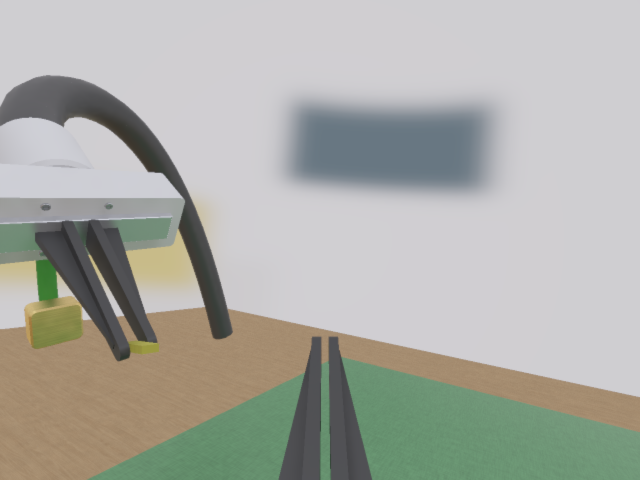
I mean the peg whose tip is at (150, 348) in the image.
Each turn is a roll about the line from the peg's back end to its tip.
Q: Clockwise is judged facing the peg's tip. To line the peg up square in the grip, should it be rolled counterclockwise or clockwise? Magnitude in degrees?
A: Counterclockwise, 11°
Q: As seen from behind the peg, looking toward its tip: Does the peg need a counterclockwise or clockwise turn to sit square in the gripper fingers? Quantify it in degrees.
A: Clockwise, 11°
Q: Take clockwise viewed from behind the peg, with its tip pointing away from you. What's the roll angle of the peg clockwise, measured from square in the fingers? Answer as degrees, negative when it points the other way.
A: -11
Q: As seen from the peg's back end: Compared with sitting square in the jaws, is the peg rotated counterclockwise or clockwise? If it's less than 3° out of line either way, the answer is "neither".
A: Counterclockwise
